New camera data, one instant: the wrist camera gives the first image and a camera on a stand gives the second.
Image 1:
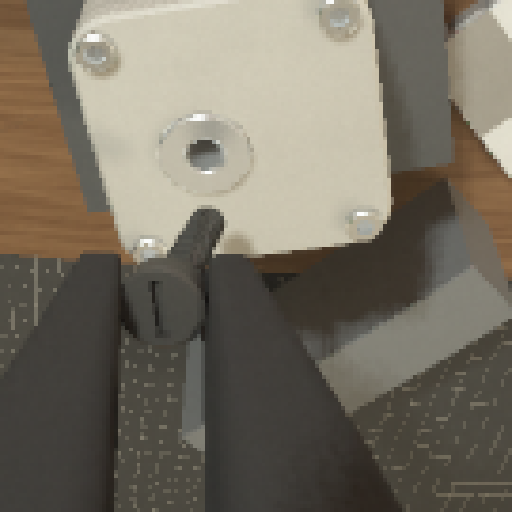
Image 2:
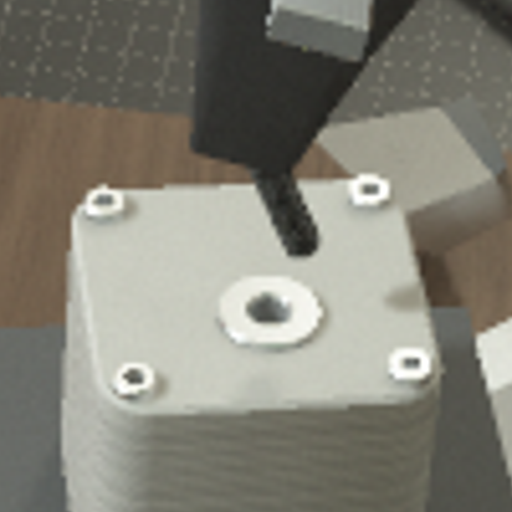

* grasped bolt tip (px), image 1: [207, 222]
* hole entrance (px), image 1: [204, 157]
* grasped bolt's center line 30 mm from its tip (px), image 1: [172, 287]
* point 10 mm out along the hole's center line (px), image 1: [202, 190]
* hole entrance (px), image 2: [269, 309]
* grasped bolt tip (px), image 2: [303, 245]
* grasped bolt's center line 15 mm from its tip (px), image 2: [275, 183]
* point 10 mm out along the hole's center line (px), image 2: [274, 261]
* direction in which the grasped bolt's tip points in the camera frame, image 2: [0.31, 0.68, 0.67]
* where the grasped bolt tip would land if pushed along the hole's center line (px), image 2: [297, 307]
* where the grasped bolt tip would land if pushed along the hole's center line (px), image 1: [210, 177]

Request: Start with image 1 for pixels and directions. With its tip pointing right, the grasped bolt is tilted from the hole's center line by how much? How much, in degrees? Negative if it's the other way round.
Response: 8

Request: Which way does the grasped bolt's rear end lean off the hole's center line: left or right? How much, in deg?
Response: left, 8°

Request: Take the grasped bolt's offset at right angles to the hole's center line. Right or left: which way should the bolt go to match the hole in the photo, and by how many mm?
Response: Left, 1.1 mm

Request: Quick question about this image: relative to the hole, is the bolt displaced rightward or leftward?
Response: It's displaced rightward.

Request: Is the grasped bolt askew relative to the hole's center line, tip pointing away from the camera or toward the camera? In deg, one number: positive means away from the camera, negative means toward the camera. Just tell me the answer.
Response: 20

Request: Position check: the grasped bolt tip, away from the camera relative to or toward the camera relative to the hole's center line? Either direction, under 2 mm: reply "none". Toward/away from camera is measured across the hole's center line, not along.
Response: away

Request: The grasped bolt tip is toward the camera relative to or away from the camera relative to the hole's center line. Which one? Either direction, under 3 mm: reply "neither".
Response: away
